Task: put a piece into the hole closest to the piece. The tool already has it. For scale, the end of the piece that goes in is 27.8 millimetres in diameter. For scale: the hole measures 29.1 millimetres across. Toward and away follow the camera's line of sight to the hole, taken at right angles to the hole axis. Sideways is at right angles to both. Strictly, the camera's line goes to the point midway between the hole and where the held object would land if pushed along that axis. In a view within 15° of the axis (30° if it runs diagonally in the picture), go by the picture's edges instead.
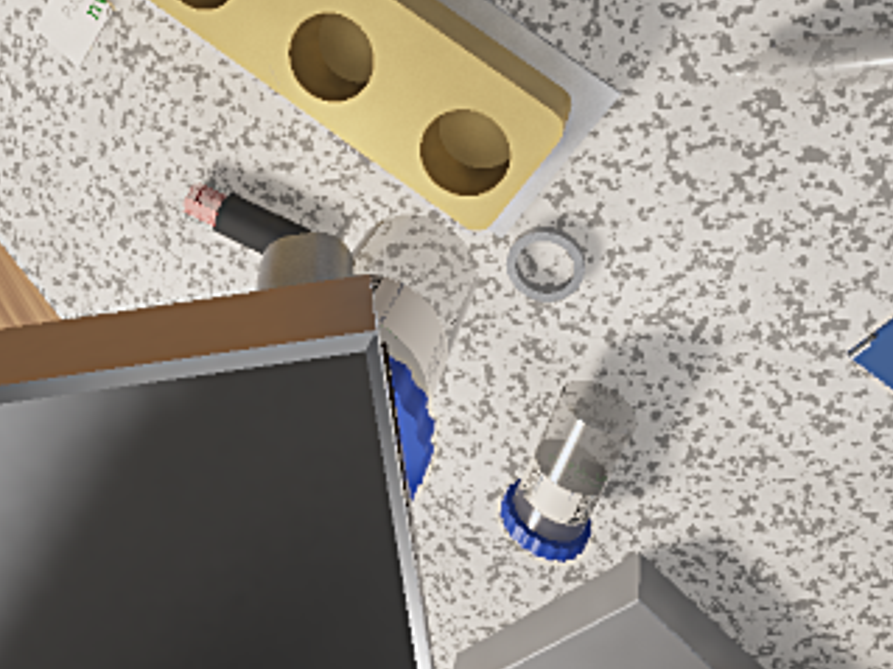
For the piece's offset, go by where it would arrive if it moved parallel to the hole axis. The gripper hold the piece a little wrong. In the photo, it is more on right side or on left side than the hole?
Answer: Right side
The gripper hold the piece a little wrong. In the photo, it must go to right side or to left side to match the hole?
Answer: Left side
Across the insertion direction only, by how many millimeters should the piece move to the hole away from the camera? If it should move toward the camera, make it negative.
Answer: +4.6 mm
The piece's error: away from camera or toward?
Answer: Toward the camera.
